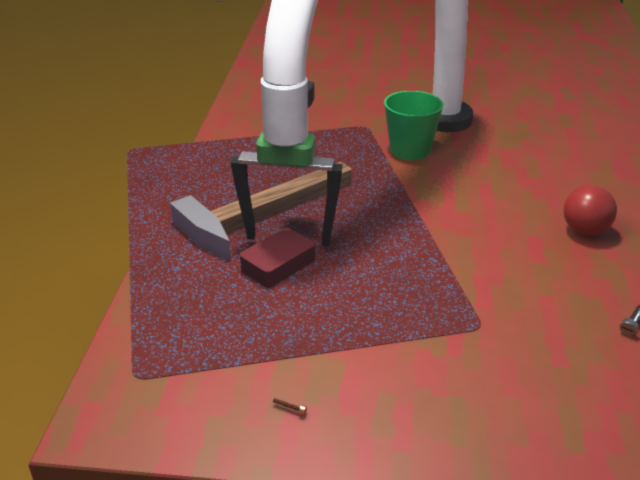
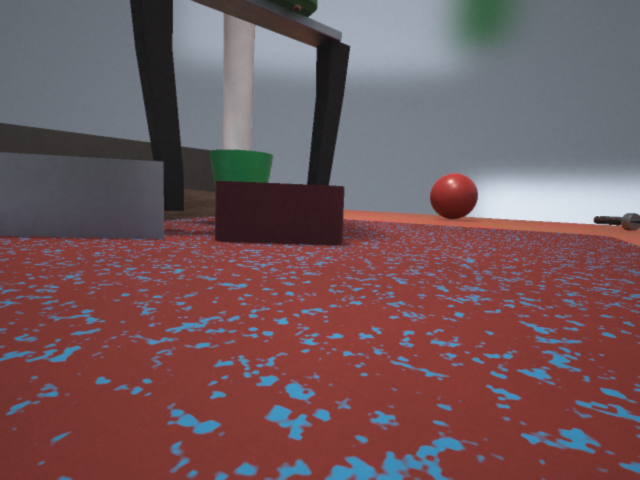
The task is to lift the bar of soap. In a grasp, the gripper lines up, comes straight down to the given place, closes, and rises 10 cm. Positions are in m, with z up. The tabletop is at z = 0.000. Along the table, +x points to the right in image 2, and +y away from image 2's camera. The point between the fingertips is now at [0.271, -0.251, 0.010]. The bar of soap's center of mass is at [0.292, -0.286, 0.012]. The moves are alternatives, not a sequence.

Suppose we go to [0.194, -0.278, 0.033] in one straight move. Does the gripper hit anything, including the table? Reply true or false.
true

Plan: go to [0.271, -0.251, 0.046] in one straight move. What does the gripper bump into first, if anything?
Nothing

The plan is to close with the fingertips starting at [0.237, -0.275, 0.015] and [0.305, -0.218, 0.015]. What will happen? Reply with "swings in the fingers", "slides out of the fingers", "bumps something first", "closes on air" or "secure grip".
slides out of the fingers

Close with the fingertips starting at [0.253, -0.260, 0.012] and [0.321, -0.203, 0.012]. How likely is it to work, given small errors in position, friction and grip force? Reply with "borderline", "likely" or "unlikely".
unlikely

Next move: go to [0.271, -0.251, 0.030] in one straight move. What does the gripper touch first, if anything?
Nothing

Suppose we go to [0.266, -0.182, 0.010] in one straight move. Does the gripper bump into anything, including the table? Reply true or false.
false

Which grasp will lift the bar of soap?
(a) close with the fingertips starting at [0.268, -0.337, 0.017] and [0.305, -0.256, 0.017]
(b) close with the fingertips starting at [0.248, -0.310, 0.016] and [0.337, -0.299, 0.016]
(b)

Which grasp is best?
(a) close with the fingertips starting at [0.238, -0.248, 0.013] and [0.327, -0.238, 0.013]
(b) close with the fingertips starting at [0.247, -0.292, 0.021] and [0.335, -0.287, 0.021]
(b)

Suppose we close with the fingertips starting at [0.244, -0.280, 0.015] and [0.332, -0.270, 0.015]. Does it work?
Yes

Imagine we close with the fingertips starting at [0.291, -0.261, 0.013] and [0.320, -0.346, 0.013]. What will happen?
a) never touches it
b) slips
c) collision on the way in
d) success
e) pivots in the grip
c

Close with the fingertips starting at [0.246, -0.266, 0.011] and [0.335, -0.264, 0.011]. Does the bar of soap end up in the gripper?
Yes.

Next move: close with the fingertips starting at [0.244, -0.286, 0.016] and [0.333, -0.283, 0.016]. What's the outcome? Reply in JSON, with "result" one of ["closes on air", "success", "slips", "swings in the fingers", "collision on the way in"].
{"result": "success"}
